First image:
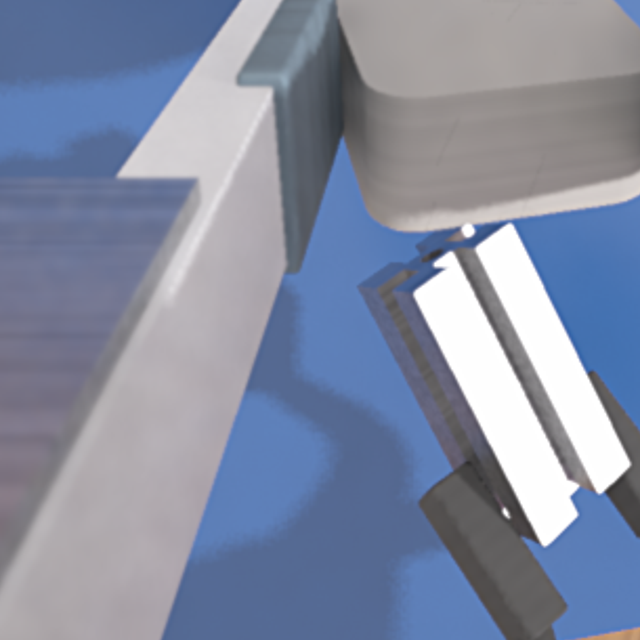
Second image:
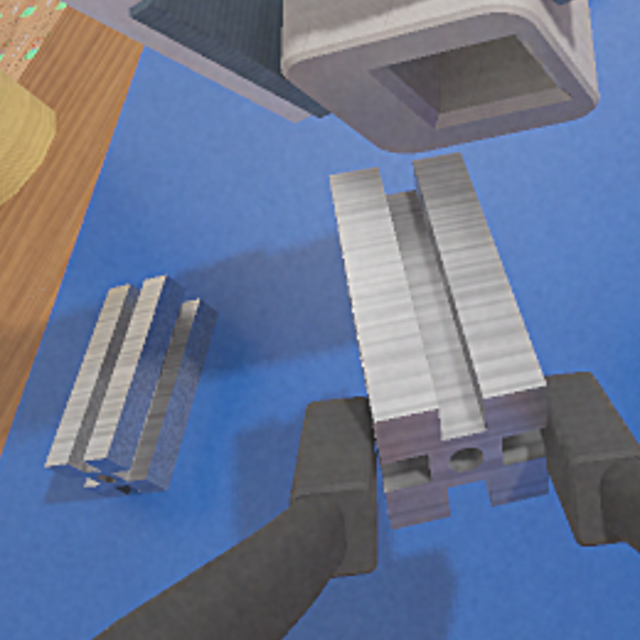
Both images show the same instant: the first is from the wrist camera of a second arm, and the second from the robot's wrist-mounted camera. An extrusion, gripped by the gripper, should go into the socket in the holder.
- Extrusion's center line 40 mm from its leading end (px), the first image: (537, 461)
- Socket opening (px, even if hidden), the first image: (511, 140)
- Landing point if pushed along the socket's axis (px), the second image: (399, 100)
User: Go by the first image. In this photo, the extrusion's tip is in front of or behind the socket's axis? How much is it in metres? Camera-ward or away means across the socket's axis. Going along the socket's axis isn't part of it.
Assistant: In front, 0.0042 m
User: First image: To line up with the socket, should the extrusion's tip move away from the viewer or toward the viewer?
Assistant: Away
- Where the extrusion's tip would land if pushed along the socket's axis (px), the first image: (433, 152)
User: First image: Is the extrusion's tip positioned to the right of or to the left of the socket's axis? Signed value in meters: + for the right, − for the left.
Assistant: -0.0122
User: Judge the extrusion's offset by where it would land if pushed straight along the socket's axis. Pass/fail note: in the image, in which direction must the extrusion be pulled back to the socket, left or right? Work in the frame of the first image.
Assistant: Right
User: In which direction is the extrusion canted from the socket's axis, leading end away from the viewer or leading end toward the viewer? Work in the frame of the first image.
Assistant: Away
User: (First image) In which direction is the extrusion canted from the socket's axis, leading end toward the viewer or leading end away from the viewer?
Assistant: Away
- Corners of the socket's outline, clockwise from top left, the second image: (382, 72), (512, 41), (559, 97), (439, 123)
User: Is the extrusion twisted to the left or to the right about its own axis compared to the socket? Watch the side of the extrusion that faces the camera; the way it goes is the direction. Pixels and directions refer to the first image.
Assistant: Right
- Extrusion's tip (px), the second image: (401, 214)
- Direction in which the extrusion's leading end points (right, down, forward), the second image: [-0.20, -0.52, 0.83]
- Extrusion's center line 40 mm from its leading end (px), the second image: (456, 420)
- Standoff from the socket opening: 0.0195 m
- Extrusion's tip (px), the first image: (432, 255)
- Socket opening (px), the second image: (473, 85)
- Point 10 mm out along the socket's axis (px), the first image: (509, 193)
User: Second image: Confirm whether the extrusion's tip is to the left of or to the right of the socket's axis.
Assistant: Left
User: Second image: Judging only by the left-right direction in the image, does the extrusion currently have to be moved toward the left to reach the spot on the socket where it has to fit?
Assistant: No
